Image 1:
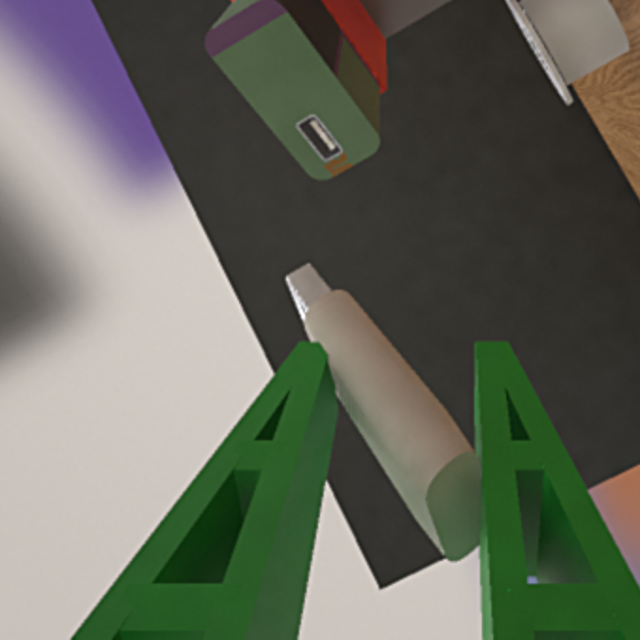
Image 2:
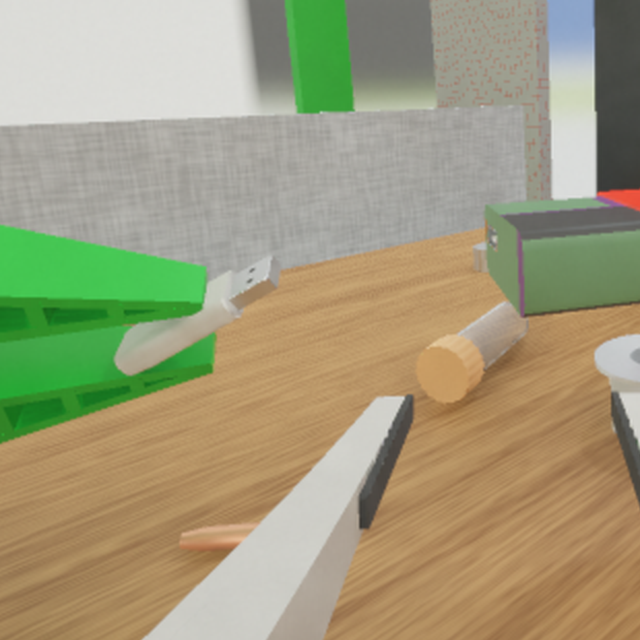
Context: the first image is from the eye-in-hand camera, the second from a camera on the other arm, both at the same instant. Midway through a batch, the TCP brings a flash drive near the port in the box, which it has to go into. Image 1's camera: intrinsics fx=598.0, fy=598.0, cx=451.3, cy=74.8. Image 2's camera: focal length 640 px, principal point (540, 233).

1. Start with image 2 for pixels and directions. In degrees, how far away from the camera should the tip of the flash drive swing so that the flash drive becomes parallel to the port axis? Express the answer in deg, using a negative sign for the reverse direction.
+16
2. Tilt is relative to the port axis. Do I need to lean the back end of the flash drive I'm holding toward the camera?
Yes.
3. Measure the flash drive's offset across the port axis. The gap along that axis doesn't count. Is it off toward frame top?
No
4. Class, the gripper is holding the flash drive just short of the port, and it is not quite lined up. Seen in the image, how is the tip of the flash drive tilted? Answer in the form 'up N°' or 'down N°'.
up 24°
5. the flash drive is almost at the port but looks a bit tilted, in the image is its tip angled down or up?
its tip is angled up.
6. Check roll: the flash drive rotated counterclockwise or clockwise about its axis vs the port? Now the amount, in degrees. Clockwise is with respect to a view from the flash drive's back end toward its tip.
Clockwise, 18 degrees
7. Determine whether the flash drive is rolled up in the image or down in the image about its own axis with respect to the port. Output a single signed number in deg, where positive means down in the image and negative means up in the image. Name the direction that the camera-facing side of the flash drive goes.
+18
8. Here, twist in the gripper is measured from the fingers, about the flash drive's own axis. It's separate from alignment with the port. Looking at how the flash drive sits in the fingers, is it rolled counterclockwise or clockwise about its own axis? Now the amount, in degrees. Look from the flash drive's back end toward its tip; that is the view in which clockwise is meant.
Counterclockwise, 14 degrees
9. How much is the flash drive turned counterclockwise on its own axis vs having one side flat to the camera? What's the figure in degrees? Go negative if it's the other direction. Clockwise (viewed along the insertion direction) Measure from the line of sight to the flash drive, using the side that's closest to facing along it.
-25
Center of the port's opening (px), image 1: (319, 138)
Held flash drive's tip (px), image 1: (307, 295)
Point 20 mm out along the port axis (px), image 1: (312, 179)
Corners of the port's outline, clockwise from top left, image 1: (297, 125), (313, 115), (341, 150), (325, 160)
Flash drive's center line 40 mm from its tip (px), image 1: (436, 473)
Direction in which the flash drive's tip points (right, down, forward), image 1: [-0.57, -0.23, 0.79]
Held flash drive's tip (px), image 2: (274, 271)
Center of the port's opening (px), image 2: (492, 237)
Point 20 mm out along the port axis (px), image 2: (423, 243)
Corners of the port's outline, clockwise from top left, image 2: (488, 225), (496, 233), (497, 250), (488, 241)
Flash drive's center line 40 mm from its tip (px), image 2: (147, 343)
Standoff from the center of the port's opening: 60 mm
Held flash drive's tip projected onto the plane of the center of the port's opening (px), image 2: (493, 251)
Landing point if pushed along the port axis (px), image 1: (332, 130)
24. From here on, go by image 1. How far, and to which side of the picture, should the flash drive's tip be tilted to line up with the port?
26° to the right
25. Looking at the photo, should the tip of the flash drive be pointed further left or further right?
It should be pointed further right.
